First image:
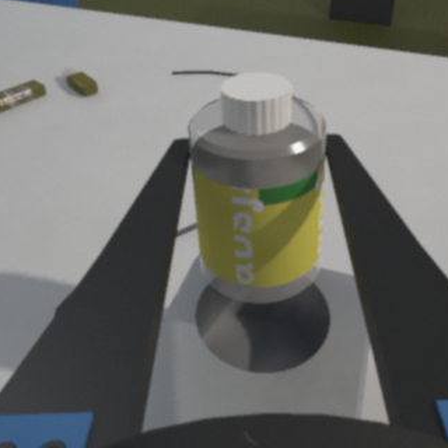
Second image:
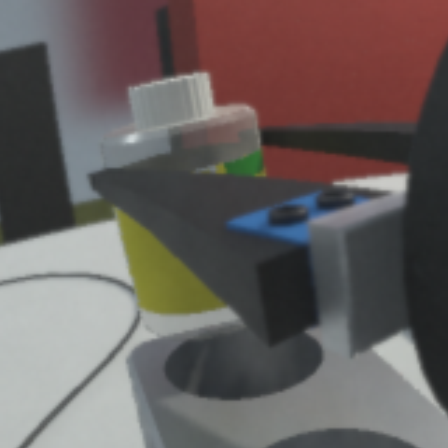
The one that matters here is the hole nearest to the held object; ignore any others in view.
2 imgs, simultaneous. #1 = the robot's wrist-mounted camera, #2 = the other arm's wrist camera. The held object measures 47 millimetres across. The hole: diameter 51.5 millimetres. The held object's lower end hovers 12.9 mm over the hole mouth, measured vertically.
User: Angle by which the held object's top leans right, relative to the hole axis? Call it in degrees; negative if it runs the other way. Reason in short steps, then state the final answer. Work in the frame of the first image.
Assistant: Bottom at (260, 260)
50 mm back along its center line: (257, 151)
If it were straight, that would be at (266, 154)
The difference has a component of 8.7 px left
At about 2.87 px/mm, that's 8.7 / 2.87 = 3.0 mm
Its top leans asin(3.0 / 50) = 3° that way, so its bottom points right
Answer: -3

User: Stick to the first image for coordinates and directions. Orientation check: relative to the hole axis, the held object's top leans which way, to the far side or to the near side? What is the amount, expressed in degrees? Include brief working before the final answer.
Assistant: Bottom at (260, 260)
50 mm back along its center line: (257, 151)
If it were straight, that would be at (266, 154)
The difference has a component of 3.3 px to the far side
At about 1.59 px/mm, that's 3.3 / 1.59 = 2.1 mm
Its top leans asin(2.1 / 50) = 2° that way, so its bottom points to the near side
Answer: 2° to the far side

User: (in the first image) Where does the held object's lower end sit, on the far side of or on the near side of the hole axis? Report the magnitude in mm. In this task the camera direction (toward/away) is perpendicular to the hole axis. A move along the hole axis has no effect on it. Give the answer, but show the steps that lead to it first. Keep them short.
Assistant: The first image: bottom at (260, 260), hole at (263, 311)
The second image: bottom at (213, 310), hole at (243, 357)
Let g be the gap along the axis, d the offset away from the first image's camera, and s the offset to the right in the first image
s ≈ -1.9 mm
In the first image it looks 18.7 mm out along the axis: 0.65 g + 0.76 d + 0.01 s = 18.7
In the second image it looks 16.6 mm out along the axis: 0.89 g + 0.41 d + 0.22 s = 16.6
Solving: g = 12.8 mm, d = 13.7 mm
Answer: 13.7 mm to the far side
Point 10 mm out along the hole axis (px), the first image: (264, 293)
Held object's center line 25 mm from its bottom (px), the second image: (198, 238)
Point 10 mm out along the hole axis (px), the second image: (240, 329)
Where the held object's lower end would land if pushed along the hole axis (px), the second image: (217, 344)
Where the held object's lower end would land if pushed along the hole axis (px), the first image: (259, 284)

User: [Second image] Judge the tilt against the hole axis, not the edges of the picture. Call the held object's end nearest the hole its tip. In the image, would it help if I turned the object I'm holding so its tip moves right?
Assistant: No

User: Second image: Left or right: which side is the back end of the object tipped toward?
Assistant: Left
